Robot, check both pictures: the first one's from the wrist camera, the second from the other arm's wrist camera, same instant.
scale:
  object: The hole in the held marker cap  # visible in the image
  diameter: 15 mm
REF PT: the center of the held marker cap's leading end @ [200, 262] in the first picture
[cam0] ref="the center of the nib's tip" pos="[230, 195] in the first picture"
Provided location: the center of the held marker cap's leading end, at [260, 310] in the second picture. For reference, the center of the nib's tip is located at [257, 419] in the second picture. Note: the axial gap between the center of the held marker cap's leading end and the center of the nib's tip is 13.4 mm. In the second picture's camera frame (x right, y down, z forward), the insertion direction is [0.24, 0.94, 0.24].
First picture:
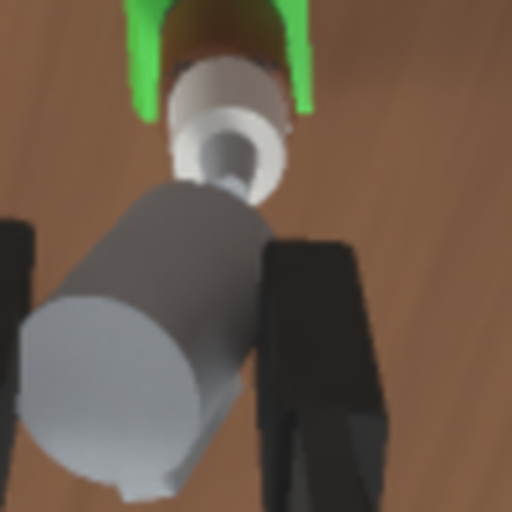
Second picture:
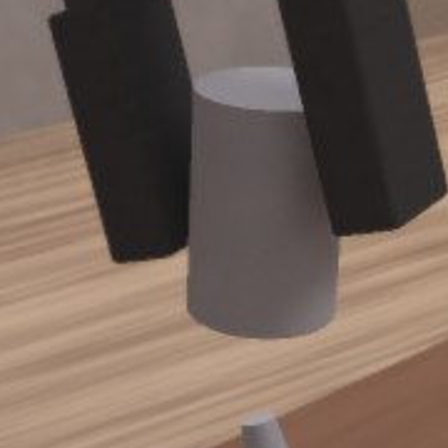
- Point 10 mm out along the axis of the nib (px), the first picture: [232, 234]
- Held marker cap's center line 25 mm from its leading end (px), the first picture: [114, 374]
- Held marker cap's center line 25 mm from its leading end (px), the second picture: [270, 114]

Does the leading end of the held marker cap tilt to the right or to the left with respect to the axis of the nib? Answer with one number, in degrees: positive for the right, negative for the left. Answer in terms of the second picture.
-15
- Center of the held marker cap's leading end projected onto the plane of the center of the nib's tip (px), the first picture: [200, 207]
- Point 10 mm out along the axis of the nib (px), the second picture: [238, 344]
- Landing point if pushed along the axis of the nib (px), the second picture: [286, 412]

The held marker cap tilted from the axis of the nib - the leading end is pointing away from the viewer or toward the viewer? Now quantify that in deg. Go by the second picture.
Away, 10 degrees

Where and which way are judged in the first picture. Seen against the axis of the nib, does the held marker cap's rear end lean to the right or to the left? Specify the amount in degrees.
Left, 18 degrees

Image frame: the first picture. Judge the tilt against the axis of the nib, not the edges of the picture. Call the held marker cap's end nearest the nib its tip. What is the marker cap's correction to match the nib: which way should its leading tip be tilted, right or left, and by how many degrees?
Left, 18 degrees
